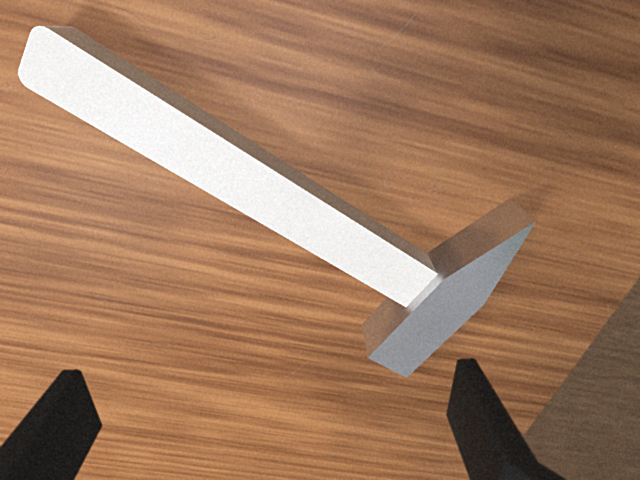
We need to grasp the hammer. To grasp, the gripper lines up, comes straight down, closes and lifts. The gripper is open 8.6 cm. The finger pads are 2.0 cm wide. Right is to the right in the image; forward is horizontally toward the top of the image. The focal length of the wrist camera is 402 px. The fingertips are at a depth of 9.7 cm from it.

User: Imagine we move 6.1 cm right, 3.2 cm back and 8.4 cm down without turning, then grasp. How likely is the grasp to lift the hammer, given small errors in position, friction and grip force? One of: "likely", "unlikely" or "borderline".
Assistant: likely

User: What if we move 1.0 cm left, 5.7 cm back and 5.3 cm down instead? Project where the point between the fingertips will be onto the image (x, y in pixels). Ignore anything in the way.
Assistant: (266, 389)

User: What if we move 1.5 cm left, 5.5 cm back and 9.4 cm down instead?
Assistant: (263, 323)
